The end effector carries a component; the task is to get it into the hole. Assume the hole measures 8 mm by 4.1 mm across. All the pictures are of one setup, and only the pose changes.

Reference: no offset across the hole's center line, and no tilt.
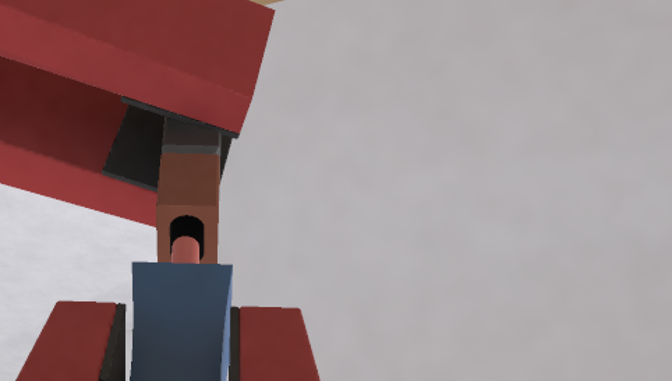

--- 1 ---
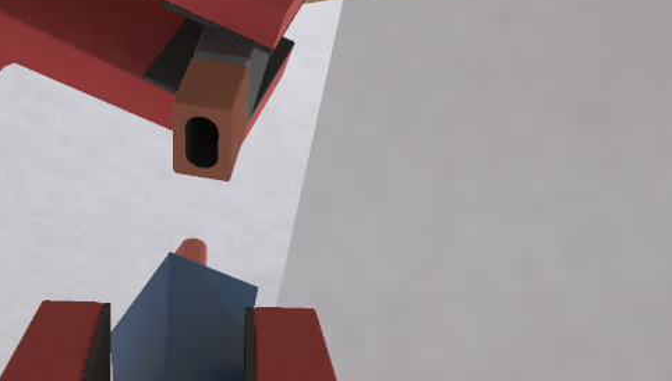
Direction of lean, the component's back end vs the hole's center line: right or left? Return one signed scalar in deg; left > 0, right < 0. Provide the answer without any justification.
-11
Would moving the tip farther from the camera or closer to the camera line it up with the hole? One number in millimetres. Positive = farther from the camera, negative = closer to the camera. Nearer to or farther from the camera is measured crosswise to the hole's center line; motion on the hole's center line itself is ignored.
-8
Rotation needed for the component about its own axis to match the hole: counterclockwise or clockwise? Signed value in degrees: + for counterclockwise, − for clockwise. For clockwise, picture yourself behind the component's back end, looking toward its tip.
28

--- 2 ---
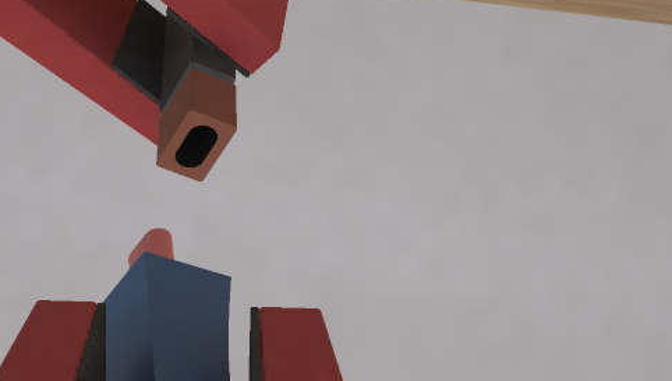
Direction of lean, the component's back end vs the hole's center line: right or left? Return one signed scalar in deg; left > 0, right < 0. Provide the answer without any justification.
-6
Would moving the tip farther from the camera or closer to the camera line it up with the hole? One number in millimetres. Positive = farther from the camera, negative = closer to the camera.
6
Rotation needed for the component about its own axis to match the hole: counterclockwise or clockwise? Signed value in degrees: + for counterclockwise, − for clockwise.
4
